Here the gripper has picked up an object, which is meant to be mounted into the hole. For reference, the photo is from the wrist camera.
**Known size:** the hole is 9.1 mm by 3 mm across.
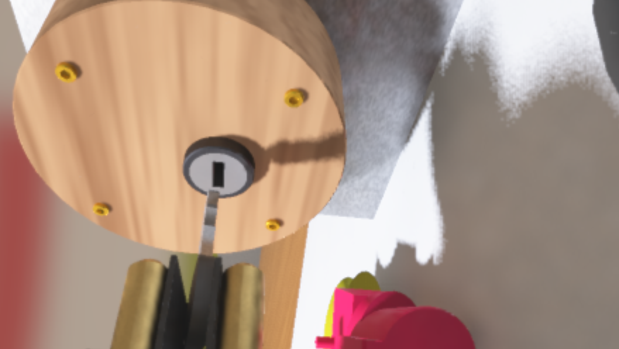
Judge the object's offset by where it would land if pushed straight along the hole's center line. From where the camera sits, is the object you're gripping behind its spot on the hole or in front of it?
In front
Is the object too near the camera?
Yes
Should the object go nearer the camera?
No
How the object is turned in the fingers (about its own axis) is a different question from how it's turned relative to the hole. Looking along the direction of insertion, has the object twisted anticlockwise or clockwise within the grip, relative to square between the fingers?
clockwise
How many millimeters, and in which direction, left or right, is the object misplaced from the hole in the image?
1 mm, left
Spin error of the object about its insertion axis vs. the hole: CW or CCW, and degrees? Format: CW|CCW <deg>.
CW 8.7
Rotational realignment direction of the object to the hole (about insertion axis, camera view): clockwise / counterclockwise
counterclockwise
